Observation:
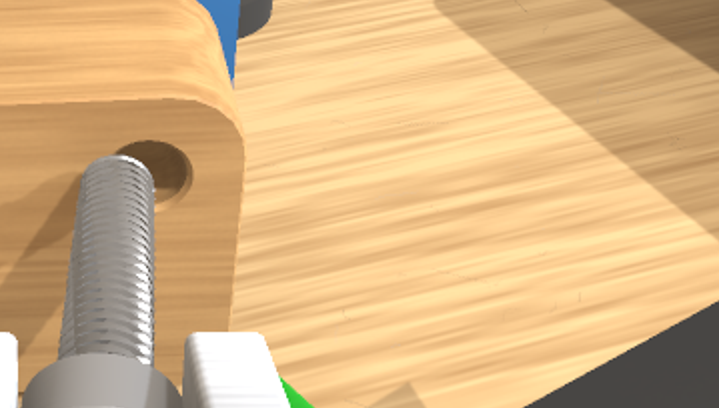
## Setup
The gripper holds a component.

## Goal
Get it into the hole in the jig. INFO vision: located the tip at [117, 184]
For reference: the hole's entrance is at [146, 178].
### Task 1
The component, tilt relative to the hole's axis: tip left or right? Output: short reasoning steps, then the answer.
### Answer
Tip at [117, 184]
30 mm back along its center line: [107, 339]
If it were straight, that would be at [129, 361]
The difference has a component of 19.6 px left
At about 9.52 px/mm, that's 19.6 / 9.52 = 2.1 mm
Its rear end leans asin(2.1 / 30) = 4° that way, so its tip points right
=> Right

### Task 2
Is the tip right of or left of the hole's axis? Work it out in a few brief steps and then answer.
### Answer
Tip at [117, 184], hole at [146, 178]
Gap along the axis ≈ 1.8 mm
Pushed straight in, it lands at [116, 176]
Its miss has a component of 29.8 px left
Scale that way ≈ 7.51 px/mm
Offset = 29.8 / 7.51 = 4.0 mm
=> Left

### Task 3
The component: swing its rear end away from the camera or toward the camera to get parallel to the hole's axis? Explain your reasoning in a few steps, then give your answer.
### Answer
If it were straight, the component would be seen about 39° from end-on
It's seen about 33° from end-on
Its rear end leans 39 - 33 = 6° toward the camera, so its tip points away from the camera
=> Away

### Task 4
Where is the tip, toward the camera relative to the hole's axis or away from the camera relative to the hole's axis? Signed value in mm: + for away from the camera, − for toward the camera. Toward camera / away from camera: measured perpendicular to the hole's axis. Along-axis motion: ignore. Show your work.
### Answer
Tip at [117, 184], hole at [146, 178]
Gap along the axis ≈ 1.8 mm
Pushed straight in, it lands at [116, 176]
Its miss has a component of 4.6 px toward the camera
Scale that way ≈ 5.86 px/mm
Offset = 4.6 / 5.86 = 0.8 mm
=> -0.8
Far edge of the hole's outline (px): [149, 209]
